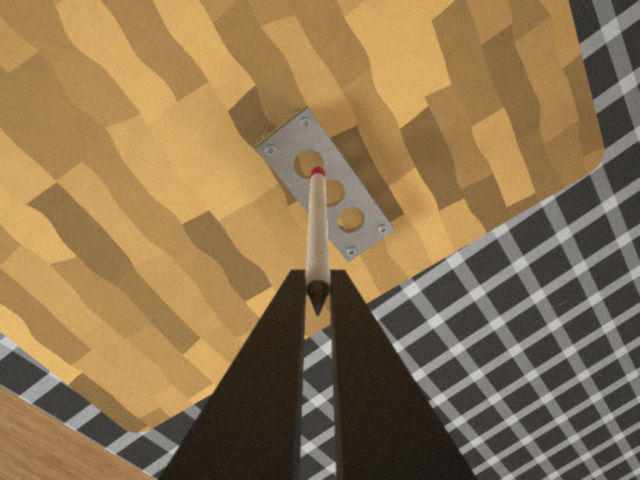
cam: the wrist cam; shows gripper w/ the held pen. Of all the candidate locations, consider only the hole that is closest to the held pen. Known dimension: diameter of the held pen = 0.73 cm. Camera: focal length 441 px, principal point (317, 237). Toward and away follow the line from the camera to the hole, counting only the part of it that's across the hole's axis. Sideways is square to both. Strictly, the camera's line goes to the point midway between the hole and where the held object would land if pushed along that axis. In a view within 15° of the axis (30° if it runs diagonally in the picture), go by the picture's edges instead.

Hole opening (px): (308, 164)
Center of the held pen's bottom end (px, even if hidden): (317, 172)
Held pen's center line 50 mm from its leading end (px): (317, 211)
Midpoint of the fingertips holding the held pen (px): (317, 282)
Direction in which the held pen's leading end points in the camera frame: [0.00, -0.44, 0.90]
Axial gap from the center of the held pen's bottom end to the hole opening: 0.6 mm
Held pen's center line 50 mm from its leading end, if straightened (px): (338, 209)
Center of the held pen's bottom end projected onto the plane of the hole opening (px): (317, 172)
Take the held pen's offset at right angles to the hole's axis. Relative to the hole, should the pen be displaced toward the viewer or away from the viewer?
Toward the viewer
